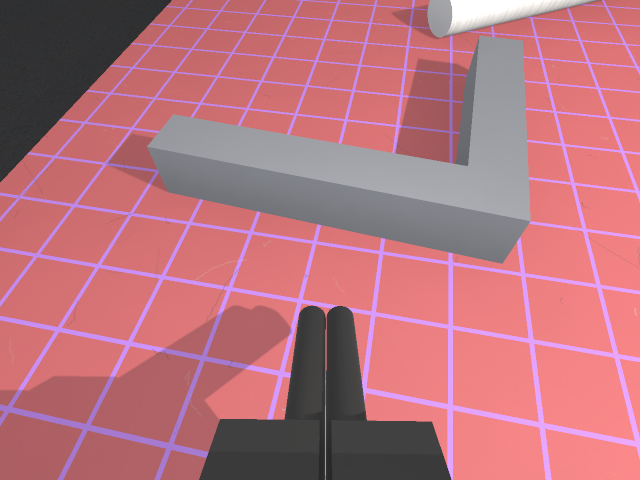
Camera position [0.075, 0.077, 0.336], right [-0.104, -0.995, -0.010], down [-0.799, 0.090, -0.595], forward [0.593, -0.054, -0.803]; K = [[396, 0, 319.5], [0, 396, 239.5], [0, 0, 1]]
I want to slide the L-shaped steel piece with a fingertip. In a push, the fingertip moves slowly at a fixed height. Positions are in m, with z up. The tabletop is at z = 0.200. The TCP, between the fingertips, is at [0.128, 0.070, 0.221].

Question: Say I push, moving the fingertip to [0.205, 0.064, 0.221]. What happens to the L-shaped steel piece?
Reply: It slides, and turns clockwise by about 15° (seen from above).

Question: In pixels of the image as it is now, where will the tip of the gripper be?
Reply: [321, 154]

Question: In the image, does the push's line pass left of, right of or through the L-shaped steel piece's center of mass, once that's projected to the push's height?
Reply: Left of it

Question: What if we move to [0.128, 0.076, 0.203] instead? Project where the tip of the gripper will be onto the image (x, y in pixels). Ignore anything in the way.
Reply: [308, 343]

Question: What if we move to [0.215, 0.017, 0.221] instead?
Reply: [421, 131]

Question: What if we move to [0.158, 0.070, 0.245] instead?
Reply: [315, 197]

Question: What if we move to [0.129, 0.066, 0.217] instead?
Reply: [338, 323]

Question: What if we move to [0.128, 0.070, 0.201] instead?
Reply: [325, 344]

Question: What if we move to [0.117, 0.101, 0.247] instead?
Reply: [206, 329]
